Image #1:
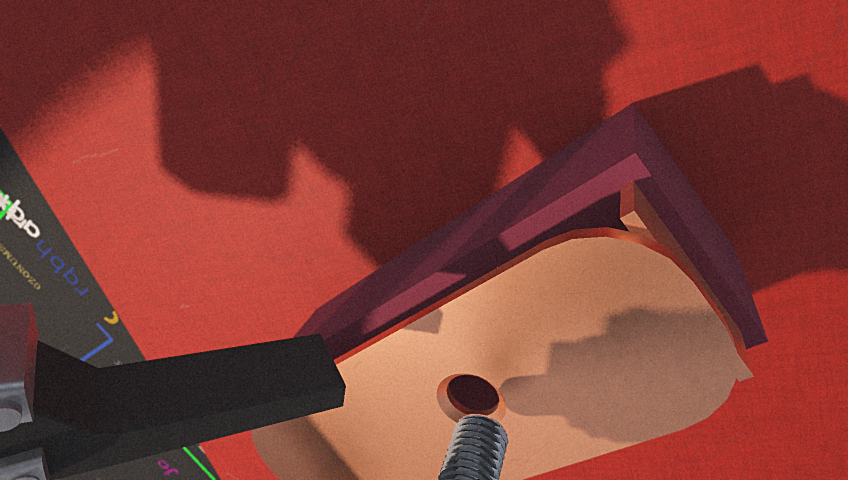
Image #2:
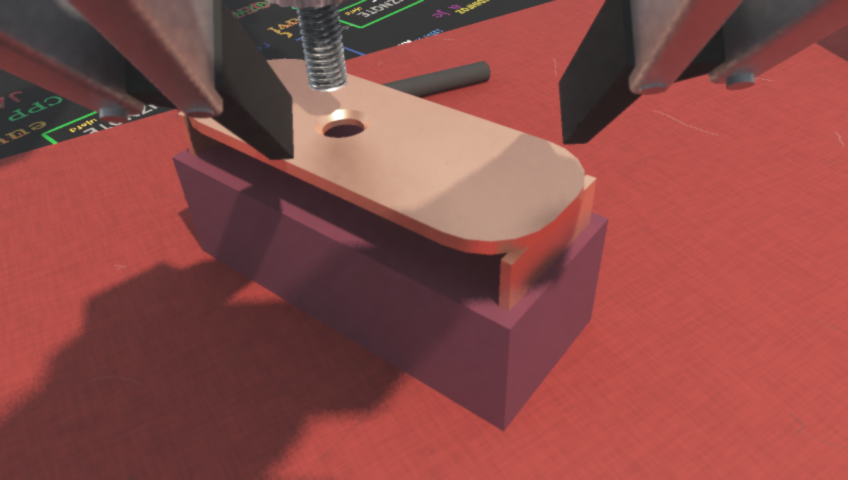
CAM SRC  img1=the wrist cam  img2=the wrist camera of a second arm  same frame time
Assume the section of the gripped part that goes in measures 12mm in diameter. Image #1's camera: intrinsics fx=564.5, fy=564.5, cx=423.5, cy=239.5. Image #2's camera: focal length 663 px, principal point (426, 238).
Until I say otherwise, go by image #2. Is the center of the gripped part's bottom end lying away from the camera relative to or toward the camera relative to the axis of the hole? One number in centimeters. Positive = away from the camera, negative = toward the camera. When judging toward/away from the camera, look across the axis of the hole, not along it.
0.50
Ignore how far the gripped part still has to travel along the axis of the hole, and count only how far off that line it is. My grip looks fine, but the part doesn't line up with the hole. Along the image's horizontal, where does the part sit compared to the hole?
To the left of it.
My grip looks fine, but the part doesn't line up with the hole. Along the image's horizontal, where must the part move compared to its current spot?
To the right of it.
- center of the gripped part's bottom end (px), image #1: (481, 433)
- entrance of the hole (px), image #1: (470, 401)
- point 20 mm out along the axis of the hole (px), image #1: (448, 467)
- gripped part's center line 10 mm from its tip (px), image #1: (471, 469)
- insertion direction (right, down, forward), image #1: [0.30, -0.45, 0.84]
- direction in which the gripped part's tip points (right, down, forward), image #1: [0.30, -0.45, 0.84]
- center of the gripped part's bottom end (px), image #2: (328, 84)
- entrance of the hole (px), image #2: (342, 123)
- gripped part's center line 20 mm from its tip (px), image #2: (319, 18)
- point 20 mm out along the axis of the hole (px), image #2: (334, 61)
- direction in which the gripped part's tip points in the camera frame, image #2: [0.04, 0.77, 0.64]
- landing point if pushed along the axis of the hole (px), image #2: (333, 116)
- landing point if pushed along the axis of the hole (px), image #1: (491, 398)
